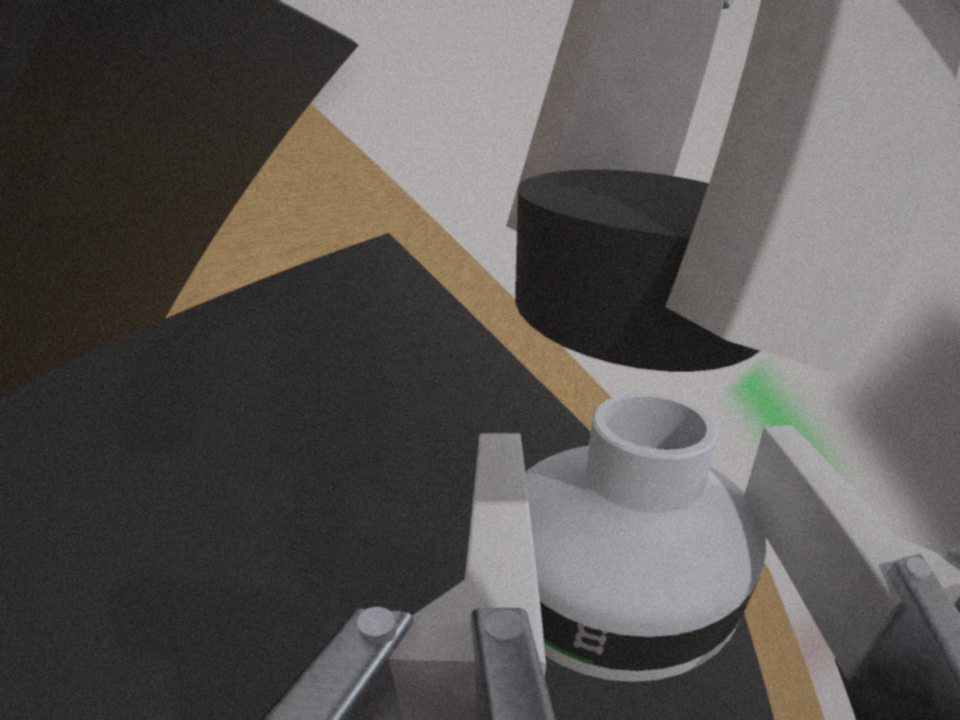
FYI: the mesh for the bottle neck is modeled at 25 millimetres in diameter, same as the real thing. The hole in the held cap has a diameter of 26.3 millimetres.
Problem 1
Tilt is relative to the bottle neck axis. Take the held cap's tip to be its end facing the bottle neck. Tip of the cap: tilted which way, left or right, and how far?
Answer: 2° to the left
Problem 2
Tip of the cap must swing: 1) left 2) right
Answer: 2
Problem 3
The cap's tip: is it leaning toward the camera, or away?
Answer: away
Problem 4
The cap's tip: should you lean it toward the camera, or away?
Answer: toward
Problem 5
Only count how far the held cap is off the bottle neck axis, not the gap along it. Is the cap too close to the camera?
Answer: Yes.
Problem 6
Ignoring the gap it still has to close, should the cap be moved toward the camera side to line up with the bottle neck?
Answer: No
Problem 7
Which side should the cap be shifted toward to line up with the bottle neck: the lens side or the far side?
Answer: the far side
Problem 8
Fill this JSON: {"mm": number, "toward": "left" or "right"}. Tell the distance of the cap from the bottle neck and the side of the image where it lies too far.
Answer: {"mm": 4.1, "toward": "left"}
